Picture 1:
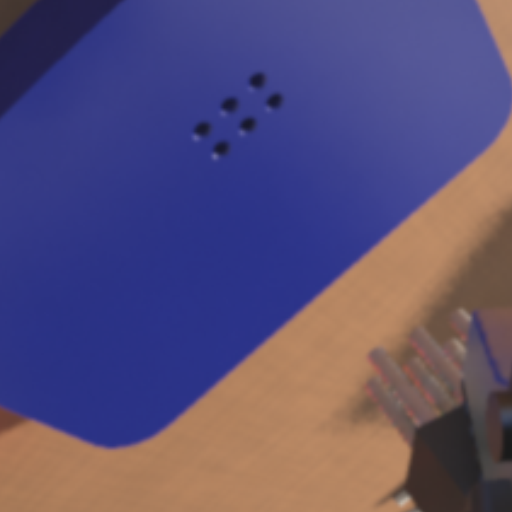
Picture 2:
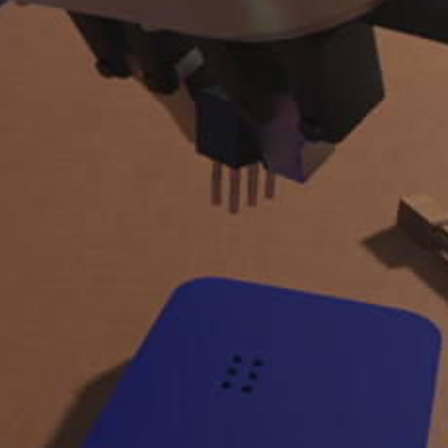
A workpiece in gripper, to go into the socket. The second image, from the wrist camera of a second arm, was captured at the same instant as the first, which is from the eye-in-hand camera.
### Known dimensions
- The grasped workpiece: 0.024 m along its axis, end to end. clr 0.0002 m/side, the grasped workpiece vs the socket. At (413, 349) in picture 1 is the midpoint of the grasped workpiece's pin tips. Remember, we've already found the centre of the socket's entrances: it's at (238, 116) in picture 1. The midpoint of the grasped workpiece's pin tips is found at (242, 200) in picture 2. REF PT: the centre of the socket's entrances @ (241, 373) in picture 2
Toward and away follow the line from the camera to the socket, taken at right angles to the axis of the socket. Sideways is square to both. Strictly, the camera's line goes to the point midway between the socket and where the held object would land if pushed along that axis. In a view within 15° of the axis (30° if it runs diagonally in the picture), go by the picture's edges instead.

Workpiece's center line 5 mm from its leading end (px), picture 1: (440, 382)
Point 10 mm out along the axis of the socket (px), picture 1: (272, 153)
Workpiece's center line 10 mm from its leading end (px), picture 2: (245, 155)
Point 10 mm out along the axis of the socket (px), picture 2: (243, 338)
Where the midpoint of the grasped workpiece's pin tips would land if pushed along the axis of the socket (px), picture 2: (235, 378)
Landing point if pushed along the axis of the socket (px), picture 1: (223, 124)

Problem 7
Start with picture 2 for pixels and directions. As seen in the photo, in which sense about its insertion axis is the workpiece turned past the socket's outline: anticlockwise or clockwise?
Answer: clockwise

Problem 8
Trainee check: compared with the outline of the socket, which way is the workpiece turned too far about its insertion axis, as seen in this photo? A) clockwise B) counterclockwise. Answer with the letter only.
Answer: A

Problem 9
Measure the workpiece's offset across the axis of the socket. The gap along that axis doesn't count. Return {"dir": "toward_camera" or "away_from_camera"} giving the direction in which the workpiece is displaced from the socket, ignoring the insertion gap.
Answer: {"dir": "toward_camera"}

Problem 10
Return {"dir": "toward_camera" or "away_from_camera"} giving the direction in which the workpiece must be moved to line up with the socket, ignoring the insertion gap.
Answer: {"dir": "away_from_camera"}

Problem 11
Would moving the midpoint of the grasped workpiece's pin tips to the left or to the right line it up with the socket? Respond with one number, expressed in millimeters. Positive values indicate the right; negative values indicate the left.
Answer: 1.3

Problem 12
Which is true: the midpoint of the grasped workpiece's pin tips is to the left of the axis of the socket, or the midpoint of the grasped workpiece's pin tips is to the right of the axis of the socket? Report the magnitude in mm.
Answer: 1.3 mm left
